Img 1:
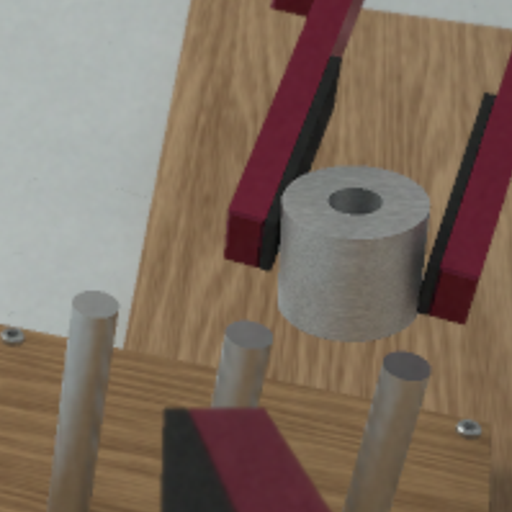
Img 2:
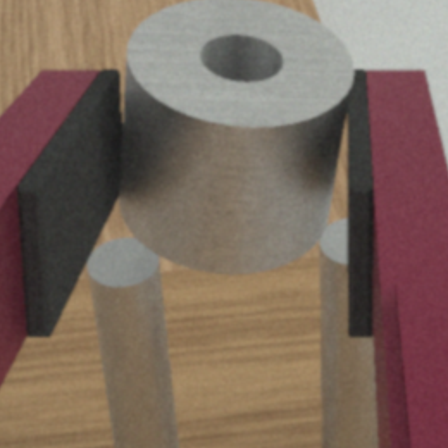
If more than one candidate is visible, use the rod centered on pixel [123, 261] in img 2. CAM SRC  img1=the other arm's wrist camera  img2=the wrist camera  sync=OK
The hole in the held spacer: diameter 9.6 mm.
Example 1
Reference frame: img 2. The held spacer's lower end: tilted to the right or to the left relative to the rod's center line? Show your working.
Lower end at [224, 202]
20 mm back along its center line: [240, 71]
If it were straight, that would be at [216, 71]
The difference has a component of 23.7 px to the right
At about 8.68 px/mm, that's 23.7 / 8.68 = 2.7 mm
Its rear end leans asin(2.7 / 20) = 8° that way, so its lower end points to the left
Answer: Left
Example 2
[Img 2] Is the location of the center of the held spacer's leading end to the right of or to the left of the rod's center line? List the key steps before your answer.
Lower end at [224, 202], rod at [123, 261]
Gap along the axis ≈ 10.1 mm
Pushed straight on, it lands at [228, 262]
Its miss has a component of 104.7 px to the right
Scale that way ≈ 7.84 px/mm
Offset = 104.7 / 7.84 = 13.4 mm
Answer: Right
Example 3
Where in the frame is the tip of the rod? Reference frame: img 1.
[407, 366]
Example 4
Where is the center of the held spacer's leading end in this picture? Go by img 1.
[347, 303]
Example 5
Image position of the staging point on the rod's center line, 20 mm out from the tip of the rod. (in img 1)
[431, 278]
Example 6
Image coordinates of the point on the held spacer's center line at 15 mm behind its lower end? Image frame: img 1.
[353, 234]
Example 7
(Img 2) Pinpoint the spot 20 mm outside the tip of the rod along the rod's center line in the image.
[107, 139]
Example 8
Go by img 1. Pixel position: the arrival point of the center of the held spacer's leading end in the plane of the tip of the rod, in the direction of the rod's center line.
[337, 346]
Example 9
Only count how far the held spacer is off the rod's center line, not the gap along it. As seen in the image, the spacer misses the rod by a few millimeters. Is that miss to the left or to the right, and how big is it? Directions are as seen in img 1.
To the left, 13.5 mm
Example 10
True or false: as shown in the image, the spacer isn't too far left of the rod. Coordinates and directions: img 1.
False
